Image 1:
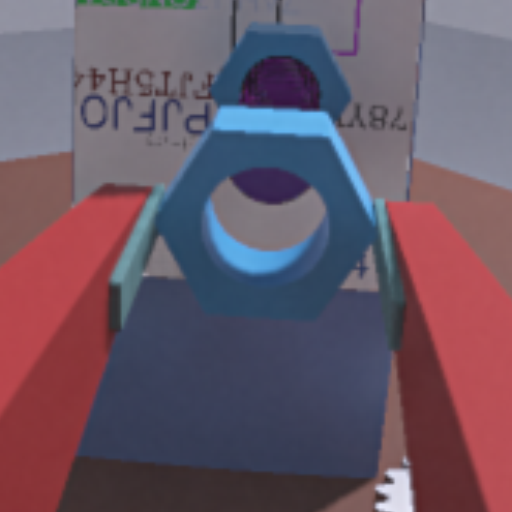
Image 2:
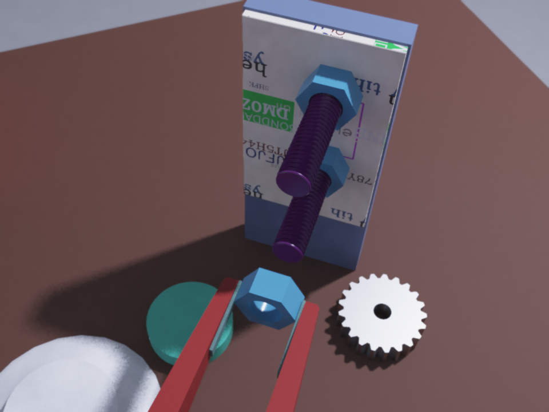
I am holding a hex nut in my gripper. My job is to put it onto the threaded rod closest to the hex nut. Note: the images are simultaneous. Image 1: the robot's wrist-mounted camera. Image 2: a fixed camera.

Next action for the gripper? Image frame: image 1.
It's lined up and straight, so guide it straight on.
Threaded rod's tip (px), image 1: (272, 159)
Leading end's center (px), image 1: (269, 196)
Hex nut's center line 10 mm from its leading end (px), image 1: (266, 219)
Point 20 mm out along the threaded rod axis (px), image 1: (268, 197)
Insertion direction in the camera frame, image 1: [0.09, -0.27, 0.96]
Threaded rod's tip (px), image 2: (287, 253)
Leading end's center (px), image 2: (274, 287)
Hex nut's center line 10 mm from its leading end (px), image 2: (267, 305)
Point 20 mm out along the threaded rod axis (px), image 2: (273, 287)
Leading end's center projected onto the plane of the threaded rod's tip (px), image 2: (287, 253)
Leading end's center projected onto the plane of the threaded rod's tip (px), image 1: (273, 160)
